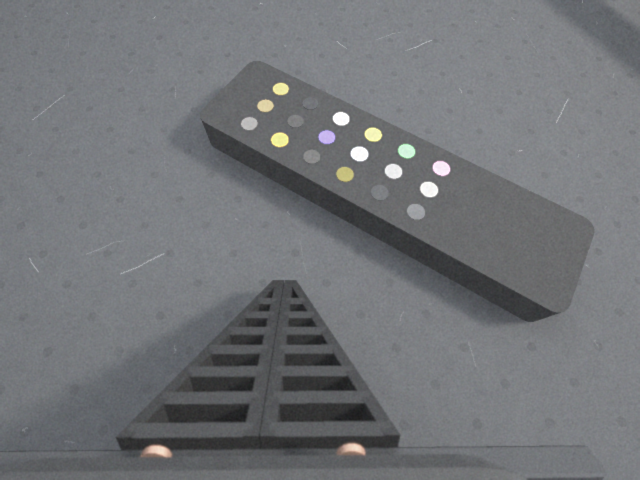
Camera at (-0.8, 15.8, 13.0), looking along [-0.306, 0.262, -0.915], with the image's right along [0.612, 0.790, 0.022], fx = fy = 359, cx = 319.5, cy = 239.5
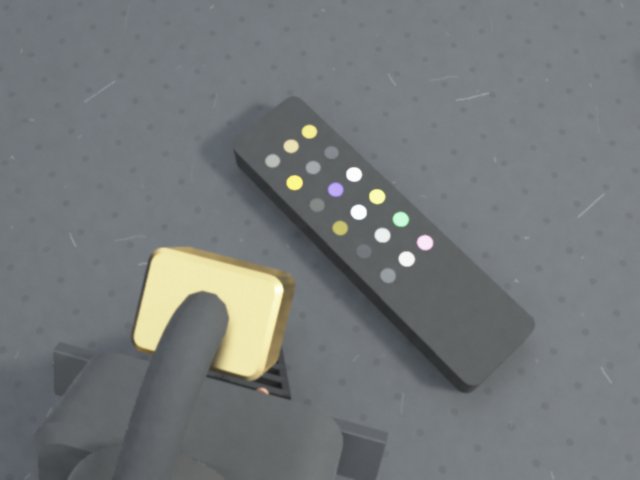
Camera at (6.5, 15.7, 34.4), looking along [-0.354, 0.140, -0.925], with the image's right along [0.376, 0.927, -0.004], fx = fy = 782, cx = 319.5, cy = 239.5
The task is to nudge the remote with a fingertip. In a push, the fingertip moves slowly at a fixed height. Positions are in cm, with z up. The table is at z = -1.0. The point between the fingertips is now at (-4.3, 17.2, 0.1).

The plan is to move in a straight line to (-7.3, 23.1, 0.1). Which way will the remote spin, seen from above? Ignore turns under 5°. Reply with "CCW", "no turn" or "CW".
CW

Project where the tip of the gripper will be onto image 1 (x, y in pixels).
(354, 157)

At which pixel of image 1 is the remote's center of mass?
(381, 178)

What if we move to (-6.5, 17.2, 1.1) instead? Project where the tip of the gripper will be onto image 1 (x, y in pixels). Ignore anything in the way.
(247, 234)

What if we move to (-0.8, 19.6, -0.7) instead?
(392, 329)

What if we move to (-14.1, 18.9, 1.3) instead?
(183, 84)
